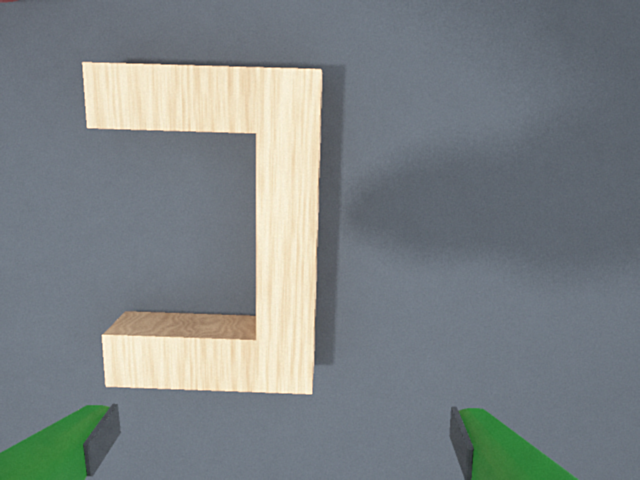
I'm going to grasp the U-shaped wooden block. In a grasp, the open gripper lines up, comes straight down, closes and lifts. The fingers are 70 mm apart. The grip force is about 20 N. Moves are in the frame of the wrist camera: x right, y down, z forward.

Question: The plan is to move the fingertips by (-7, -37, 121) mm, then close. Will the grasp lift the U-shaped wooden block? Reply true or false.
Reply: false

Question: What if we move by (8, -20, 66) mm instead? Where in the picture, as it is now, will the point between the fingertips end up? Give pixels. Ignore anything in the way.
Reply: (322, 293)
